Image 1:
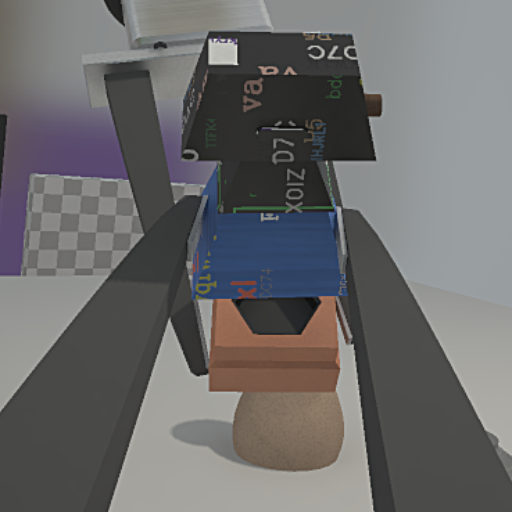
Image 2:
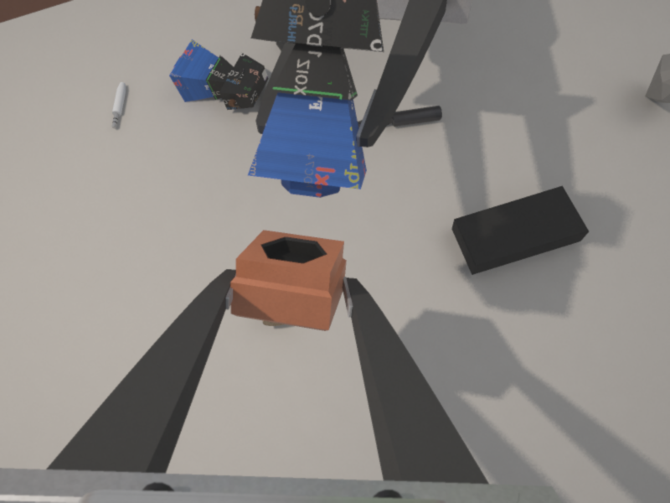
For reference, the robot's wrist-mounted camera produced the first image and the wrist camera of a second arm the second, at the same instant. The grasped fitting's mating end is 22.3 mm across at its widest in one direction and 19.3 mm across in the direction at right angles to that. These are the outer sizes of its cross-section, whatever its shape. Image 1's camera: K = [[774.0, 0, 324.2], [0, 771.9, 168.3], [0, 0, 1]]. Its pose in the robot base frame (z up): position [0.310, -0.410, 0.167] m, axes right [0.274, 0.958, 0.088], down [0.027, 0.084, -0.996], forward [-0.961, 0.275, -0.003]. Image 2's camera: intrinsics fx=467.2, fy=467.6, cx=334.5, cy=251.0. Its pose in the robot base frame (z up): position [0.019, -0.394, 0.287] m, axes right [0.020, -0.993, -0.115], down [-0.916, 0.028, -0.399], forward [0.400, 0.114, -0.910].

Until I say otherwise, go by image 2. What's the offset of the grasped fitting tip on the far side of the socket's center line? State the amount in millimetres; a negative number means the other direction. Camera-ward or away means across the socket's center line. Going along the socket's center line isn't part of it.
4

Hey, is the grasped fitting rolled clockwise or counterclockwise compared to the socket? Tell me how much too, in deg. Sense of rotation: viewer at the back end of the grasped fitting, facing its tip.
Counterclockwise, 3 degrees

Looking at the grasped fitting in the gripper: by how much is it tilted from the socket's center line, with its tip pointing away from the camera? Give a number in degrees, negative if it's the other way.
0

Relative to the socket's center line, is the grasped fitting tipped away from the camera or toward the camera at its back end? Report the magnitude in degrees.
0 degrees
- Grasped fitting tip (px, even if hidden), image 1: (267, 264)
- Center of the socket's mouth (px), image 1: (276, 301)
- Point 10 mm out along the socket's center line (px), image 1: (279, 280)
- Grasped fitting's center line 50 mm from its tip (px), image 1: (278, 126)
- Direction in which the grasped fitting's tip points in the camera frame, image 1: [-0.10, 0.70, 0.71]
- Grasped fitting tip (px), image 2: (310, 189)
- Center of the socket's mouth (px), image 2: (293, 249)
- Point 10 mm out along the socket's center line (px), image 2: (294, 224)
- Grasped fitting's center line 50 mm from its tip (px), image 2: (320, 42)
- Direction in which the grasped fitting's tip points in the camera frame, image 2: [-0.09, 0.92, 0.38]
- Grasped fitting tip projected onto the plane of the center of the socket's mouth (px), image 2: (306, 246)
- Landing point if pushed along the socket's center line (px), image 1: (262, 314)

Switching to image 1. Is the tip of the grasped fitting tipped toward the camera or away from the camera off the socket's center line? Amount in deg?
Away, 1 degree
